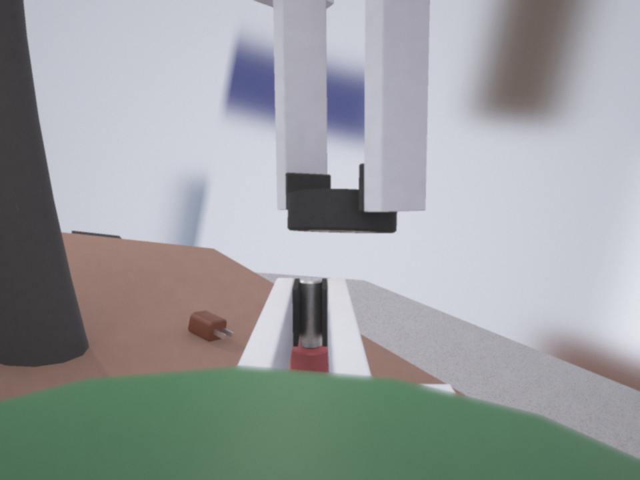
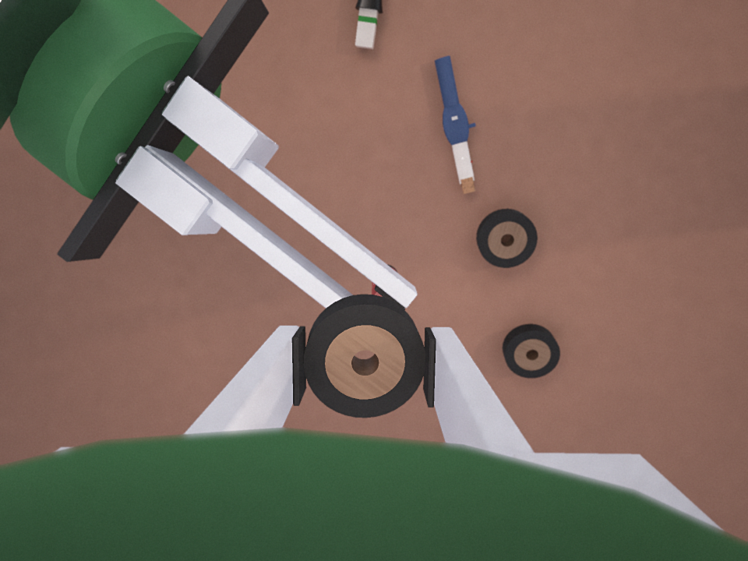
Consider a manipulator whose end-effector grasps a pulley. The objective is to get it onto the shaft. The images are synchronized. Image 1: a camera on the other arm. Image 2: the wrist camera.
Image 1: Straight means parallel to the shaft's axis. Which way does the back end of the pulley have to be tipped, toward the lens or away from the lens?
Toward the lens
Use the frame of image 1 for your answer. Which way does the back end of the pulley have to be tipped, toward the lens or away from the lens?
Toward the lens
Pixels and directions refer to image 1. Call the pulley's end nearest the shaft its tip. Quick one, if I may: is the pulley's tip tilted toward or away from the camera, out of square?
Toward
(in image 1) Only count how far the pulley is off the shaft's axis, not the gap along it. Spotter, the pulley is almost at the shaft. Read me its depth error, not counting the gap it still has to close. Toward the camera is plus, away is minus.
+3.6 mm
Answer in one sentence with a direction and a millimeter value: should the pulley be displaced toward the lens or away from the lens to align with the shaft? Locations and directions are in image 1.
It should be displaced 3.6 mm away from the lens.
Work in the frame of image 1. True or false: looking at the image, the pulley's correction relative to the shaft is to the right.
False
